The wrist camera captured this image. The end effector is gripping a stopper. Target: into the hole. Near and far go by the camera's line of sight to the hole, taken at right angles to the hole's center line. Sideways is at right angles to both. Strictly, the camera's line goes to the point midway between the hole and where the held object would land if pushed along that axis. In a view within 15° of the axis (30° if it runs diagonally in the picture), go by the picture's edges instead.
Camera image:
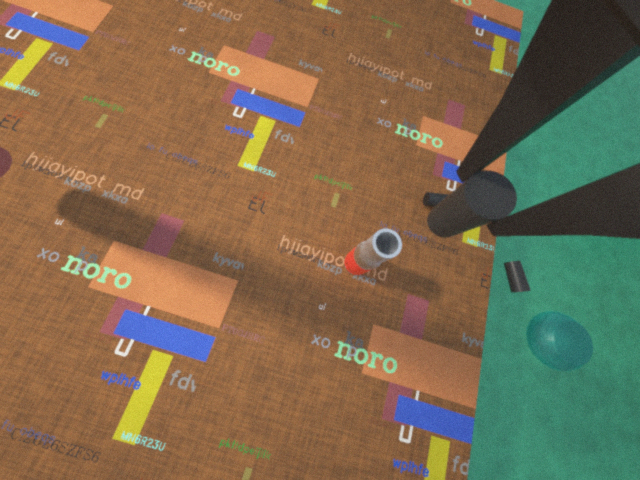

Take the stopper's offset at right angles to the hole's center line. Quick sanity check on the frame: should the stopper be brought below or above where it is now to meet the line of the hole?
Above
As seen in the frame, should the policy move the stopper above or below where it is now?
Above
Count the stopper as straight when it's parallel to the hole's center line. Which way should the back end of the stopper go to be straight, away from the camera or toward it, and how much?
Away from the camera, 6 degrees.
